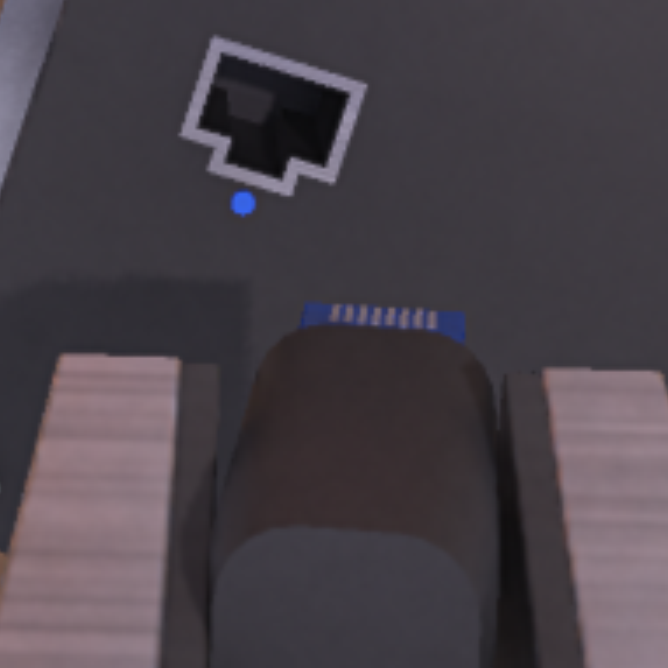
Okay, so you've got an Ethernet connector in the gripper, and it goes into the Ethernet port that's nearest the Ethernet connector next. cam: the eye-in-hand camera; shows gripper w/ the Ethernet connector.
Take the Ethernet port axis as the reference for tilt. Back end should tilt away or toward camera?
away

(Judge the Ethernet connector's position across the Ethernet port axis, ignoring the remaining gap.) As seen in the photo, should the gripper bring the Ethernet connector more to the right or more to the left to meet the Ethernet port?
It should bring it more to the left.

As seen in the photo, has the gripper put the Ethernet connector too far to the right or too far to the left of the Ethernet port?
It has put it too far to the right.

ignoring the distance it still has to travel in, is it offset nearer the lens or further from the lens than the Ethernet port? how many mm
further from the lens, 9.0 mm

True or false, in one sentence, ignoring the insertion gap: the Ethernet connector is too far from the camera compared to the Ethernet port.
True, it is too far from the camera.

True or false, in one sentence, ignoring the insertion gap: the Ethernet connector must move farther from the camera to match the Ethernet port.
False, it must not move farther from the camera.

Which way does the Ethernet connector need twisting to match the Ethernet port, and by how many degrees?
Clockwise, 17°

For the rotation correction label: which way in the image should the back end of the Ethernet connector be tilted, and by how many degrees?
Right, 8°

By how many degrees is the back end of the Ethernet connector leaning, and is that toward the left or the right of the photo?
8°, toward the left.
